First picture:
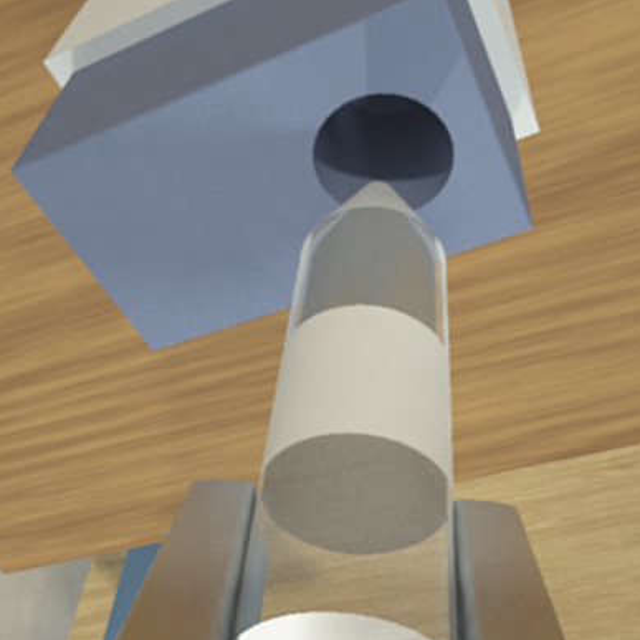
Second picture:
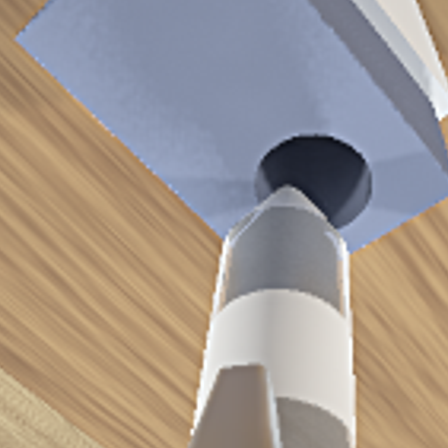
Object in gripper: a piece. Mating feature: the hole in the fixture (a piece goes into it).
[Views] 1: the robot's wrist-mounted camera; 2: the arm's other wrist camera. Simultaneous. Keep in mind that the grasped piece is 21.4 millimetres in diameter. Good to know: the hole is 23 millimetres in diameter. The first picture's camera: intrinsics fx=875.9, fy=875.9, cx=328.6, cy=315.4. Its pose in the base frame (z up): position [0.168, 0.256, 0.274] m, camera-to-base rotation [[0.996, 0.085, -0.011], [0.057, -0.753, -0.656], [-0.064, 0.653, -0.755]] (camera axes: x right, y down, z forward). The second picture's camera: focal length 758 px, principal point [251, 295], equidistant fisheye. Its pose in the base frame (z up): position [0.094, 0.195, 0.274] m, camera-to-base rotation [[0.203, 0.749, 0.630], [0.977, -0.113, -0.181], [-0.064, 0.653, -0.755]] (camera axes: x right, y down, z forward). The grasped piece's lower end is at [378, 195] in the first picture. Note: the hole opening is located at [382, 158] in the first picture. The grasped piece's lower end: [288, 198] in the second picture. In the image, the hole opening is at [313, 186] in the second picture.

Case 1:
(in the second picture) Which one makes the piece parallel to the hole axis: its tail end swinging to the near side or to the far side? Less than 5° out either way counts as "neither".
neither

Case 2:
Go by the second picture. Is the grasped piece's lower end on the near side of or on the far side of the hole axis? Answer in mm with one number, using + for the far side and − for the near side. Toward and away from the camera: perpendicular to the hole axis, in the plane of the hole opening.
0.6

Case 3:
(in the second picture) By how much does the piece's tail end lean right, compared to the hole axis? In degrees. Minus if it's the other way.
-0.2
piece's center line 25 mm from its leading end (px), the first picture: [370, 292]
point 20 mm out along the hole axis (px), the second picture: [313, 248]
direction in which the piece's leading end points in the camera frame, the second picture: [0.07, -0.64, 0.77]
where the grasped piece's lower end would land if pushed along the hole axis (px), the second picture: [288, 188]
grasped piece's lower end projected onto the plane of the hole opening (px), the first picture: [378, 183]

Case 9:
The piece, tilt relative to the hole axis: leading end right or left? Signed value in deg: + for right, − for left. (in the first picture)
1.1

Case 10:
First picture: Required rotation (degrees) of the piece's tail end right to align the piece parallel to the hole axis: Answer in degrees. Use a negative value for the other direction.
1.1

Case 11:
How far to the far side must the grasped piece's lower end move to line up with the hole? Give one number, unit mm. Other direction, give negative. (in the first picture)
-4.9

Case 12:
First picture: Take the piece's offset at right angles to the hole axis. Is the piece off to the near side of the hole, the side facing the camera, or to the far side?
far
